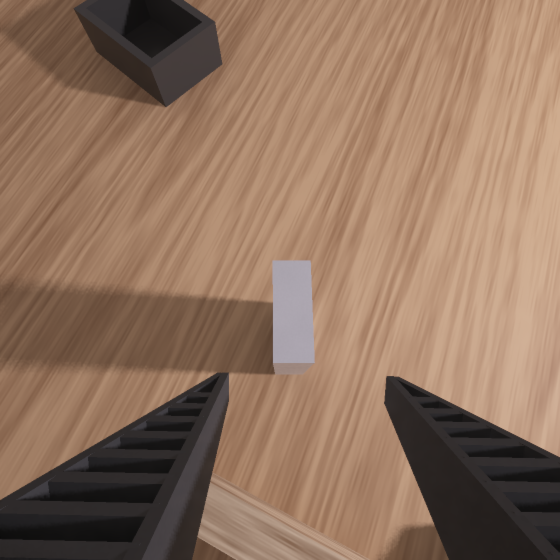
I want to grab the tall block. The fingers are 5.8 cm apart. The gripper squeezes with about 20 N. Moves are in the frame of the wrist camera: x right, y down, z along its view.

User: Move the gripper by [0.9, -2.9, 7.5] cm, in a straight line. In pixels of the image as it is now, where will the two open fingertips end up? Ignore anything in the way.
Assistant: [262, 298] and [360, 300]

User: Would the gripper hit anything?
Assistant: No

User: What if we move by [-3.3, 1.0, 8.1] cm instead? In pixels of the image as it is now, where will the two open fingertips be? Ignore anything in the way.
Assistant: [194, 361] and [289, 363]

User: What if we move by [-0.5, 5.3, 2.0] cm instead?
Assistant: [224, 493] and [358, 496]

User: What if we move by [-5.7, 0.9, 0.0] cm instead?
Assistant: [74, 411] and [230, 415]

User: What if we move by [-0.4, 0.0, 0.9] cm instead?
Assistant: [222, 379] and [368, 382]

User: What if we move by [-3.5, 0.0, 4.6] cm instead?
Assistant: [174, 358] and [288, 360]

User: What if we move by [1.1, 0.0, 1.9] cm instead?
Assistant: [261, 372] and [397, 375]

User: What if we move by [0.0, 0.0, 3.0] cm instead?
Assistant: [238, 366] and [365, 369]
